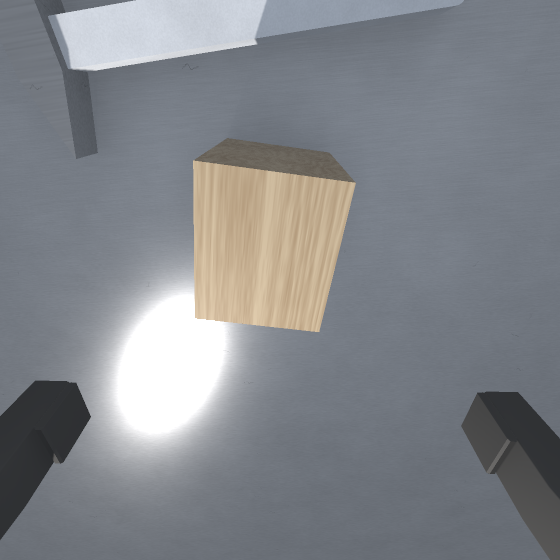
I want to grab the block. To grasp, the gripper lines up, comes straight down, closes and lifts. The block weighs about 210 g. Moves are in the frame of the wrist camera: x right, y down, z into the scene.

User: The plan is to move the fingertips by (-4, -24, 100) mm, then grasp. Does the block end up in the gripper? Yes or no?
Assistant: No

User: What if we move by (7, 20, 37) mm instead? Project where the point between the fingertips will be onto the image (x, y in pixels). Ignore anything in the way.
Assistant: (295, 416)

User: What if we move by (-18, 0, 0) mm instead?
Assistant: (214, 404)

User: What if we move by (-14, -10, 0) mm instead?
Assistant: (226, 367)

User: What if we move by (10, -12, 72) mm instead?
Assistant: (298, 325)
